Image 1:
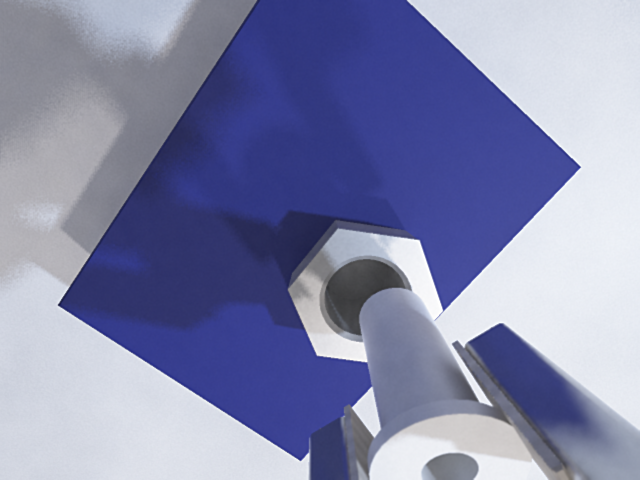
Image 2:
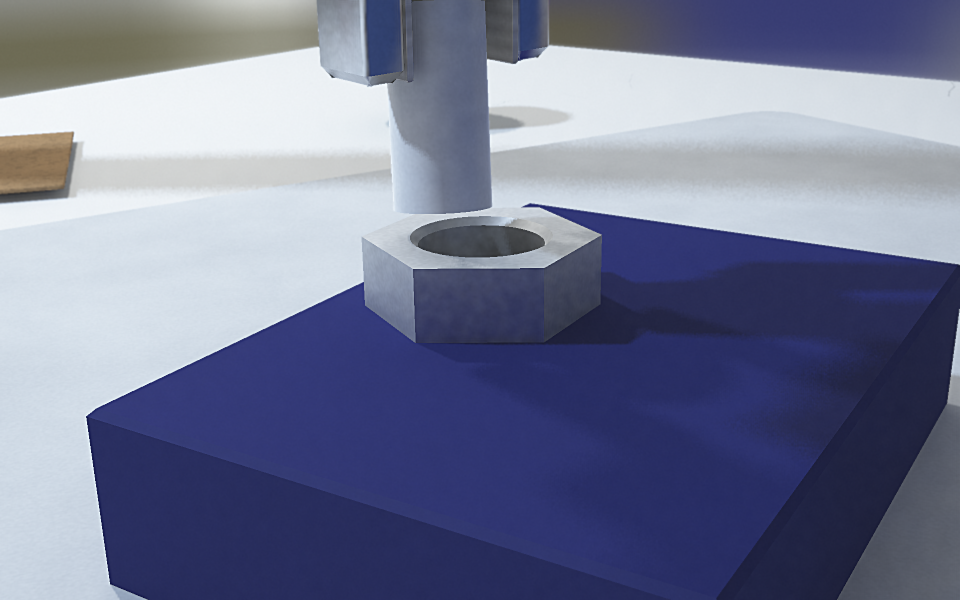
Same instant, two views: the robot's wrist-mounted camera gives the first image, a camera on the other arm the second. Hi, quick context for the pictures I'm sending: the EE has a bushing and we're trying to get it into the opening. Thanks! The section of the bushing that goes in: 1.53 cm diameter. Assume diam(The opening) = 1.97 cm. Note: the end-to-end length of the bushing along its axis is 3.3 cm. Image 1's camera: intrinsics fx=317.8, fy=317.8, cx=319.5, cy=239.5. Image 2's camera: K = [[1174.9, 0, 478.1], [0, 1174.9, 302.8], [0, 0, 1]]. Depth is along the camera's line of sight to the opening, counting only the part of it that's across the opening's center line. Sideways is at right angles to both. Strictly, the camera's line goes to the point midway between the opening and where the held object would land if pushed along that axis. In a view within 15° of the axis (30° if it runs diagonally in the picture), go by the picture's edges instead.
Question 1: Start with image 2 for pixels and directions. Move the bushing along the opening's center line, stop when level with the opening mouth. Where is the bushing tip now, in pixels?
x=443, y=233
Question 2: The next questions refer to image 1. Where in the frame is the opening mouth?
x=365, y=300
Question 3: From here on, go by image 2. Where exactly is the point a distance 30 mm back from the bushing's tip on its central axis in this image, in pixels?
x=434, y=8
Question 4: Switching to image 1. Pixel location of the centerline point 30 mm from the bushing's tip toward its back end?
x=440, y=447
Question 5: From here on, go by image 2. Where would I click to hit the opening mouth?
x=481, y=235
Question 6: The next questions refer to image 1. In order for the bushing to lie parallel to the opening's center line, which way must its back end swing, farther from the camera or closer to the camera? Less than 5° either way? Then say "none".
closer
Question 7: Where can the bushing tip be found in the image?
x=393, y=317
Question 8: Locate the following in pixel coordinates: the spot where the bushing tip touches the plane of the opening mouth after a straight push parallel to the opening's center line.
x=389, y=309
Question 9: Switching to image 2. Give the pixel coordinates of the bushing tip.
x=443, y=207
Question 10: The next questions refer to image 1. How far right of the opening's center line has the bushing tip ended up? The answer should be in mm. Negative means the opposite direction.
4.2
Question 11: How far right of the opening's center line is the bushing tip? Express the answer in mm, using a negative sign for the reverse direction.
4.2
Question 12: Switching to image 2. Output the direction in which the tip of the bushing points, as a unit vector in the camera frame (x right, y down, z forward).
[0.04, 0.98, 0.20]
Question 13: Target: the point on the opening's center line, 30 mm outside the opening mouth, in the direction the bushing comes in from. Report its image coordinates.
x=478, y=38
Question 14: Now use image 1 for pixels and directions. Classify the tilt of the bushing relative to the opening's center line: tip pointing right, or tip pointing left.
right
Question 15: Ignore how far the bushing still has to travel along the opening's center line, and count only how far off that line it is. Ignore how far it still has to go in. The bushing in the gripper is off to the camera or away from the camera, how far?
Away from the camera, 4.3 mm.
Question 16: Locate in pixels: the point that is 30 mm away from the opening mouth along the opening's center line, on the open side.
x=395, y=385
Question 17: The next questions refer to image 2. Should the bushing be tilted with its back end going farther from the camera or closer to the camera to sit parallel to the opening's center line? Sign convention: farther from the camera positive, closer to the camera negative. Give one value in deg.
-9
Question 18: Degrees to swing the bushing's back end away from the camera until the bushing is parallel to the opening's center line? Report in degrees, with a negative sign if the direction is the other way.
-9
